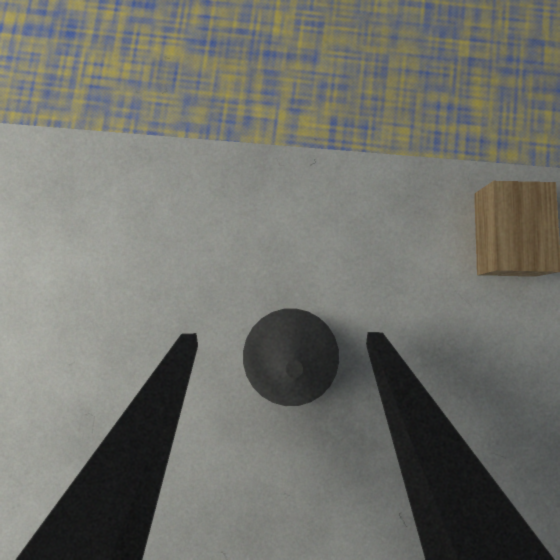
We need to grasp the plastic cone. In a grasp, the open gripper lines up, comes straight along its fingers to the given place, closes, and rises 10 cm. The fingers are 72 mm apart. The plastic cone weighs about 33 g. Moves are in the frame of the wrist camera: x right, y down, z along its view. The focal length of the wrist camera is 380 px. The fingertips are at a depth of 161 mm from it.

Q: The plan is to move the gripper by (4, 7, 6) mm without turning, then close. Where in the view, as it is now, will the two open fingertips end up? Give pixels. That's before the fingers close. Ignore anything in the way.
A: (208, 351) and (372, 350)

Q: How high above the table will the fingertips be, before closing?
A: 24 mm

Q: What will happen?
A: It's held firmly, and lifts cleanly.

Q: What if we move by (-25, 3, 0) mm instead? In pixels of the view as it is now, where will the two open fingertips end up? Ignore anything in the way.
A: (137, 345) and (307, 344)

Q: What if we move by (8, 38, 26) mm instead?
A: (224, 408) and (371, 407)
